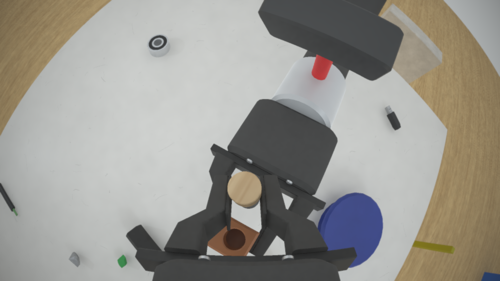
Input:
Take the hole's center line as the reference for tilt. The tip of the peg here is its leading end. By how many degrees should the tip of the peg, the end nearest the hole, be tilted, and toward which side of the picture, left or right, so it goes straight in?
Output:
2° to the left
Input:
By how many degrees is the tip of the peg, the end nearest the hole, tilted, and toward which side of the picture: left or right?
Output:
2° to the right
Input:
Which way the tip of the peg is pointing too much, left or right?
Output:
It points too much to the right.
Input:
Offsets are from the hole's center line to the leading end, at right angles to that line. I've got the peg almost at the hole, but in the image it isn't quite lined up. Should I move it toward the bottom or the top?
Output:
bottom
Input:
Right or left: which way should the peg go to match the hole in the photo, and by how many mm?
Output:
Left, 10 mm
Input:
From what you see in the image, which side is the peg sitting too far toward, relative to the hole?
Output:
The right
